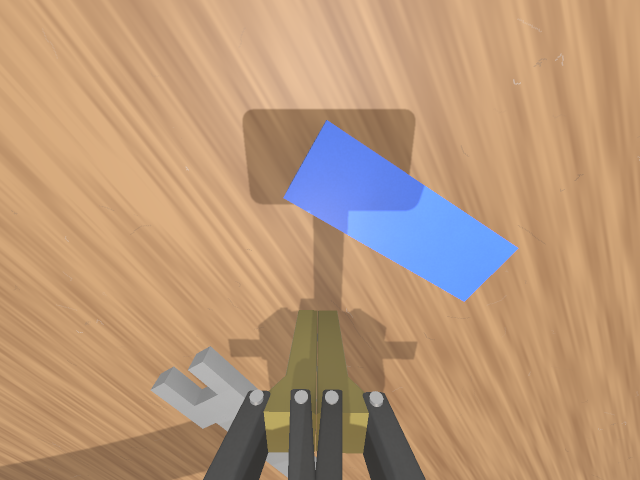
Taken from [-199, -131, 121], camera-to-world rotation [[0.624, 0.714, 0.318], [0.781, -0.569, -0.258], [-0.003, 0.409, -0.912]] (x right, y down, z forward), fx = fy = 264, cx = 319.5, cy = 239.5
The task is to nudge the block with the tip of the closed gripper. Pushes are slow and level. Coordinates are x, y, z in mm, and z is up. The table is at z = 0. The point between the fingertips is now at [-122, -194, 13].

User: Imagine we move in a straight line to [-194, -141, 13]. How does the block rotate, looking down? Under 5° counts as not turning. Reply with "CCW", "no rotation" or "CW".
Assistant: CW
